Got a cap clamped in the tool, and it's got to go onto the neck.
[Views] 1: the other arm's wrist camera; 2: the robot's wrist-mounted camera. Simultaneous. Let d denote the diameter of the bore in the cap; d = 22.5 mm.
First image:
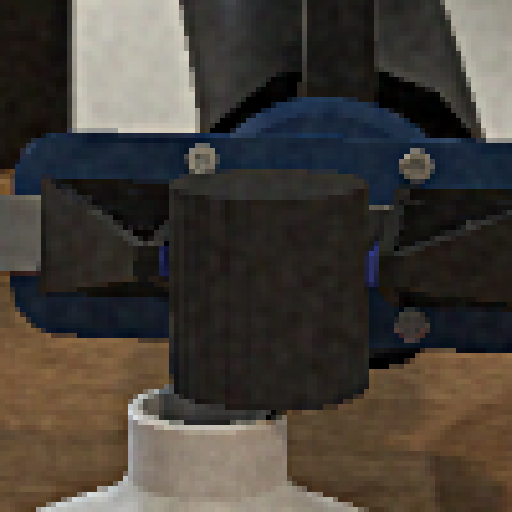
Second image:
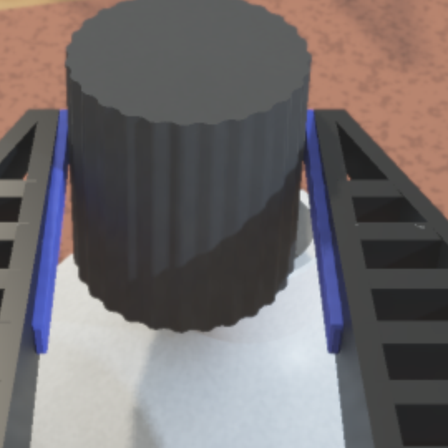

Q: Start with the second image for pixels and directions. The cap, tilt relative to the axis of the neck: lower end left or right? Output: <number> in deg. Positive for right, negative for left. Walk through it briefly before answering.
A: Lower end at [184, 248]
20 mm back along its center line: [187, 110]
If it were straight, that would be at [184, 106]
The difference has a component of 2.9 px right
At about 9.05 px/mm, that's 2.9 / 9.05 = 0.3 mm
Its back end leans asin(0.3 / 20) = 1° that way, so its lower end points left
Answer: -1

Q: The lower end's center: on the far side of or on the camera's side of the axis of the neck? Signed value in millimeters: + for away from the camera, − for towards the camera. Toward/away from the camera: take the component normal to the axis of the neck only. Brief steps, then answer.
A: The second image: lower end at [184, 248], neck at [245, 223]
The first image: lower end at [268, 387], neck at [206, 405]
Let g be the gap along the axis, d the offset away from the second image's camera, and s the offset to the right in the second image
s ≈ -7.3 mm
In the second image it looks -3.2 mm out along the axis: 0.77 g + 0.63 d + 0.02 s = -3.2
In the first image it looks 2.6 mm out along the axis: 0.96 g - 0.28 d + 0.05 s = 2.6
Solving: g = 1.2 mm, d = -6.4 mm
Answer: -6.4

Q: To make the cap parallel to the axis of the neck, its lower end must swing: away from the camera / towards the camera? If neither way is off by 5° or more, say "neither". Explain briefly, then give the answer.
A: Lower end at [184, 248]
20 mm back along its center line: [187, 110]
If it were straight, that would be at [184, 106]
The difference has a component of 3.5 px towards the camera
At about 5.04 px/mm, that's 3.5 / 5.04 = 0.7 mm
Its back end leans asin(0.7 / 20) = 2° that way, so its lower end points away from the camera
Answer: neither
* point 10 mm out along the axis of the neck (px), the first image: [206, 332]
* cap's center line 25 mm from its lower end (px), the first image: [268, 202]
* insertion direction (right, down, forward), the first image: [0.01, 0.98, 0.22]
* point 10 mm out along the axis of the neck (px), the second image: [247, 157]
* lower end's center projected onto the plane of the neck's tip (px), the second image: [184, 256]
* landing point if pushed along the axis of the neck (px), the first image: [268, 395]

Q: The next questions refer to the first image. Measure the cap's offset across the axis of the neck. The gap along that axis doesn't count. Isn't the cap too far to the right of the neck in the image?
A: Yes

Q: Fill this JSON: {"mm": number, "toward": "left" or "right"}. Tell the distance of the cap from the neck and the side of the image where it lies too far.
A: {"mm": 8.2, "toward": "right"}
